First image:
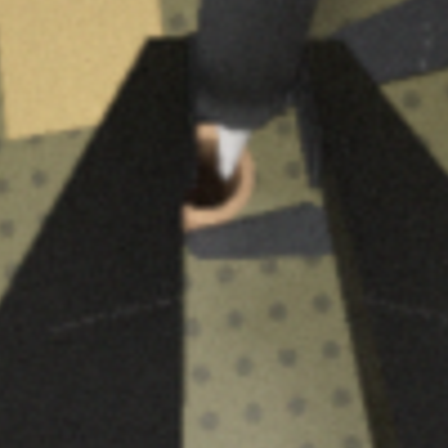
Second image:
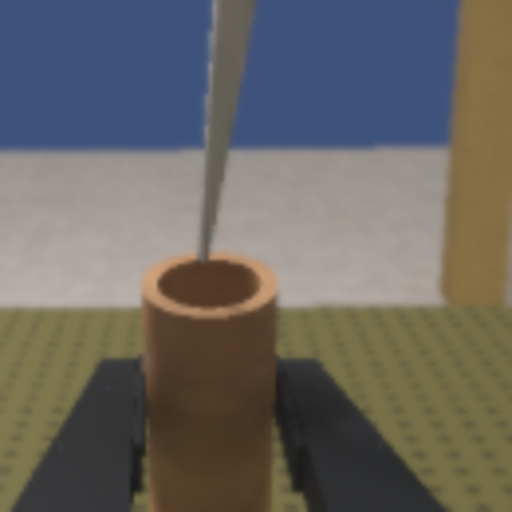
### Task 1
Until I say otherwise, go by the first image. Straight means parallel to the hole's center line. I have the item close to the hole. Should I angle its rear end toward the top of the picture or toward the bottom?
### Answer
Bottom
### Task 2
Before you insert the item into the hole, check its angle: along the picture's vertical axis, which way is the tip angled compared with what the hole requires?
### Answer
Down
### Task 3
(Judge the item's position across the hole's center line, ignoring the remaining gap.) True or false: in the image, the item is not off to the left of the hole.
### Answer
True
